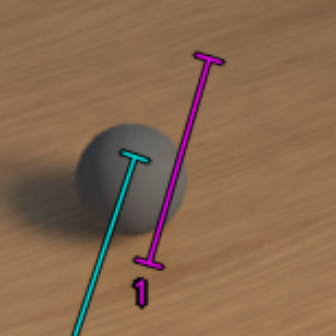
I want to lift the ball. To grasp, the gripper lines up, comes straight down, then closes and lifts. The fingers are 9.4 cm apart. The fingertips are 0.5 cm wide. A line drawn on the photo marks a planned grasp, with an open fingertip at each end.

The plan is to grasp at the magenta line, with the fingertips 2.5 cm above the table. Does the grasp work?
No.
